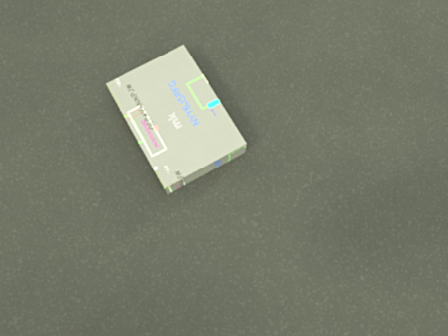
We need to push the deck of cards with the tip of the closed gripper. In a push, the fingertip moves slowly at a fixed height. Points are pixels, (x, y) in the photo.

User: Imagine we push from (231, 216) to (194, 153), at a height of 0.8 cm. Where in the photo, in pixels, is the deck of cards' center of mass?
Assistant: (175, 118)

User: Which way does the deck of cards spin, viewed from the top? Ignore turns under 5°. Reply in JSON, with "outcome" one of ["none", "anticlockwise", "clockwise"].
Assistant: {"outcome": "none"}
